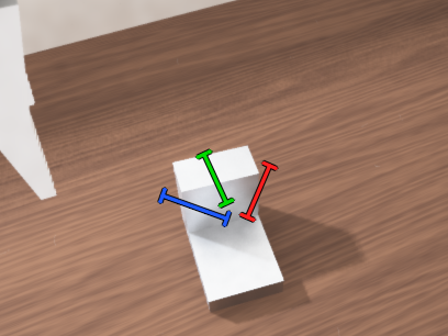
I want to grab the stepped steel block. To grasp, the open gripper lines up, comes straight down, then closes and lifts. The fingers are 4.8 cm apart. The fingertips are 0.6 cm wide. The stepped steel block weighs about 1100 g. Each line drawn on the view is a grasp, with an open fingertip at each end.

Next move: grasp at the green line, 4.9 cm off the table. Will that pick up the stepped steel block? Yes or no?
Yes
